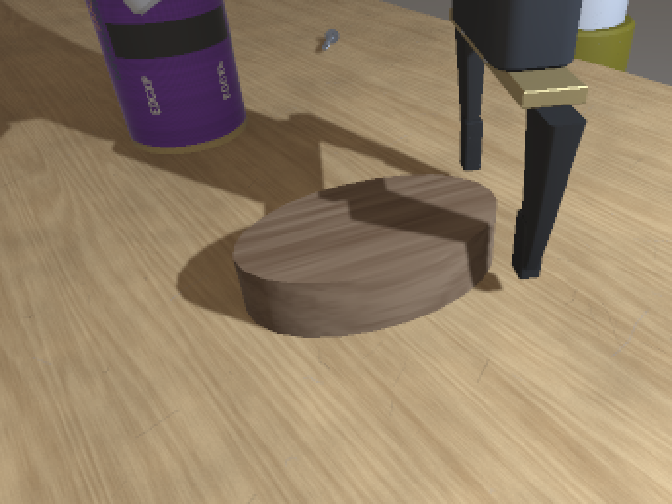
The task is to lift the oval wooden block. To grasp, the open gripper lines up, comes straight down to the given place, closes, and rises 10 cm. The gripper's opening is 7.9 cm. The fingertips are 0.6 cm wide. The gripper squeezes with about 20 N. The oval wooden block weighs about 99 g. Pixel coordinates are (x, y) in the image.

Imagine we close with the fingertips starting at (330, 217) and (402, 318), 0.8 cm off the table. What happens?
It's held firmly, and lifts cleanly.
